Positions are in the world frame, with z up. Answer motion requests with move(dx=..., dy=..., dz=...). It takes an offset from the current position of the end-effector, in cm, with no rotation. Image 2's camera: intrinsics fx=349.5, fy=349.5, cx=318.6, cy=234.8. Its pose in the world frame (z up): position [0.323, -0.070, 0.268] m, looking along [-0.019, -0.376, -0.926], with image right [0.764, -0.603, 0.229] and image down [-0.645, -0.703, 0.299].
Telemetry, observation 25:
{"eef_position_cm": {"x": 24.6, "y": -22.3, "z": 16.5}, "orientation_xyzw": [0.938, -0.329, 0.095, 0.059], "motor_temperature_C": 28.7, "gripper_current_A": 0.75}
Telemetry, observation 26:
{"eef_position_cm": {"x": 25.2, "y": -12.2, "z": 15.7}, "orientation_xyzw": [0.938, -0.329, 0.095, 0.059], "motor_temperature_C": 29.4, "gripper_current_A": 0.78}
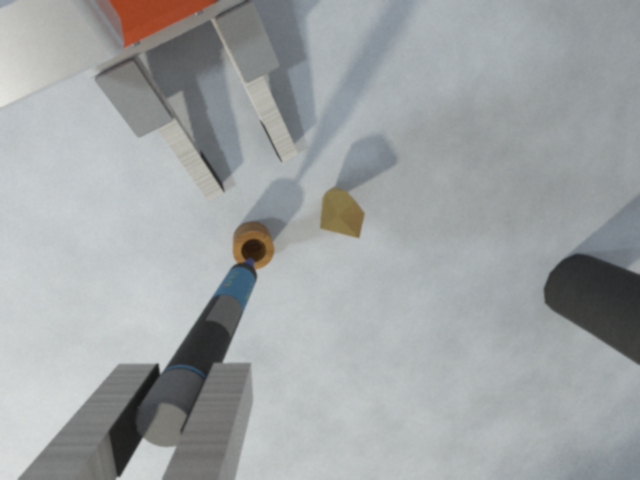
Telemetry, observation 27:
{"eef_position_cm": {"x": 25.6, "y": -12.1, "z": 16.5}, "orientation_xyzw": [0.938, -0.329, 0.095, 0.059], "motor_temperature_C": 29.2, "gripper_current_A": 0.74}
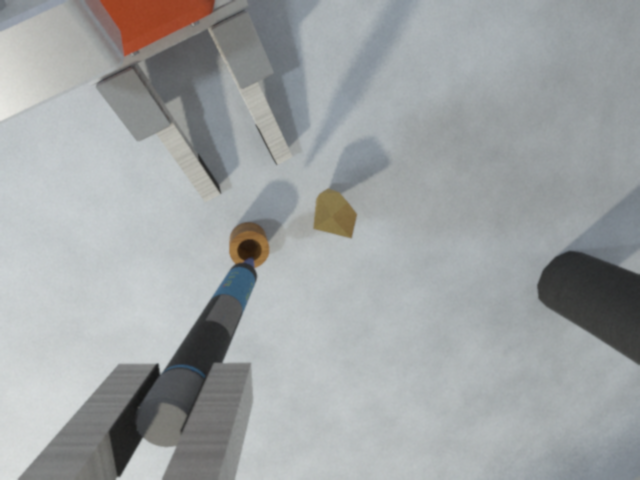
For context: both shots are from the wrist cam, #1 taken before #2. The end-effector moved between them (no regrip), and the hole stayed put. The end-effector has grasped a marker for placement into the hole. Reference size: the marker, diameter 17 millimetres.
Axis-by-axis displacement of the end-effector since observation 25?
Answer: {"x": 1.0, "y": 10.2, "z": 0.0}
